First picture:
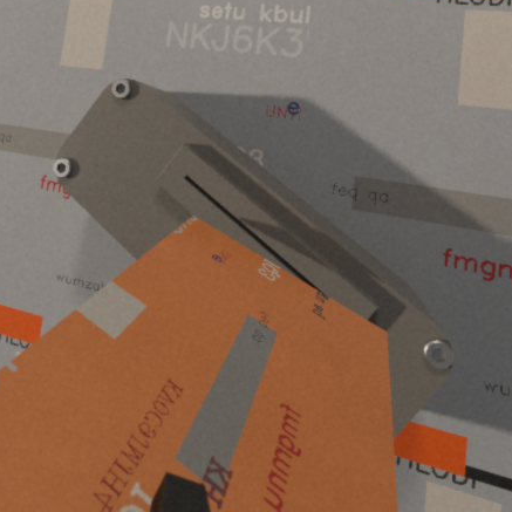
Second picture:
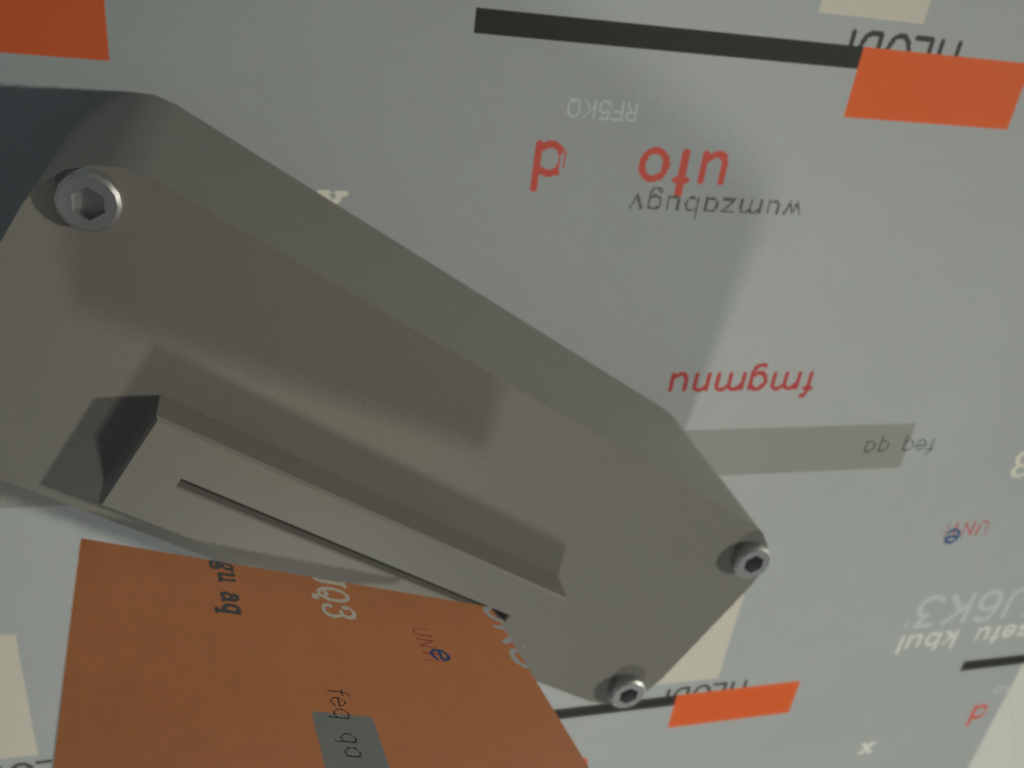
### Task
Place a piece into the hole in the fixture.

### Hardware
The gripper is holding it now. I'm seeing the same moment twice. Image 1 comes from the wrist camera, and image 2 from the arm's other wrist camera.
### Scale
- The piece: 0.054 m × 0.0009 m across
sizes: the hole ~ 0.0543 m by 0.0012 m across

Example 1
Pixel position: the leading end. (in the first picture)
[281, 270]
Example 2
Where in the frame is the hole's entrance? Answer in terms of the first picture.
[257, 239]
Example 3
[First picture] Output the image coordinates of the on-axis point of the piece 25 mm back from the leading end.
[260, 317]
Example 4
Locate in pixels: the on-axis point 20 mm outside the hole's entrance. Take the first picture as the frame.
[248, 255]
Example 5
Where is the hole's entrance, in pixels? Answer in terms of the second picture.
[358, 557]
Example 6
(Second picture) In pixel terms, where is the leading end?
[306, 578]
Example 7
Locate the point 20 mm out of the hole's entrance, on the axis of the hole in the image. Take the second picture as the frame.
[375, 663]
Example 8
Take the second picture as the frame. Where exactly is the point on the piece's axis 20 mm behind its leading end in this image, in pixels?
[335, 674]
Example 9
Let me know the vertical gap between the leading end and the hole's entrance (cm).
0.90 cm
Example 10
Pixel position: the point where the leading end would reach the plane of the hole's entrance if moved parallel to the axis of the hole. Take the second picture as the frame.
[302, 534]
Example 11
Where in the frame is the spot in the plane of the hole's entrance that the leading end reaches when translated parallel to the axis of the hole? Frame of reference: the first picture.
[283, 261]
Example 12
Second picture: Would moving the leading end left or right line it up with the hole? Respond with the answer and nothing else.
Right
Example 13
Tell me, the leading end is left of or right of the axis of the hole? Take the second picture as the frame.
Left
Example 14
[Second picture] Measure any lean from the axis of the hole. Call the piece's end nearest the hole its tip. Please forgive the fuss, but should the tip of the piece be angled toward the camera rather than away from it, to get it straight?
Yes
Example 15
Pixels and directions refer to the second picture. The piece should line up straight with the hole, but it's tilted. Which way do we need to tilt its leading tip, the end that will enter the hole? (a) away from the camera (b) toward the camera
b
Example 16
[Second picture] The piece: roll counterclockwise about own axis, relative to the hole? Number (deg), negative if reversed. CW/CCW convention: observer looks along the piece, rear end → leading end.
12
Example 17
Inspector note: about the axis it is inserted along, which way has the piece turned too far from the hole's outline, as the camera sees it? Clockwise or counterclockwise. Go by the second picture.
counterclockwise
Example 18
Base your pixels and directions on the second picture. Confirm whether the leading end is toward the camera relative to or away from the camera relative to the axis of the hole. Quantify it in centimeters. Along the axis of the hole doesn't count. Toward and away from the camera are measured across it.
Toward, 0.55 cm
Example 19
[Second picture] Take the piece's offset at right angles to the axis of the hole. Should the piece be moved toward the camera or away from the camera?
away from the camera
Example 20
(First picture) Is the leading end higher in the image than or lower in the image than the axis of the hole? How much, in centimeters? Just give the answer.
Lower, 0.57 cm
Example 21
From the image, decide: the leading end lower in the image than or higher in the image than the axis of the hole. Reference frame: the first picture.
Lower
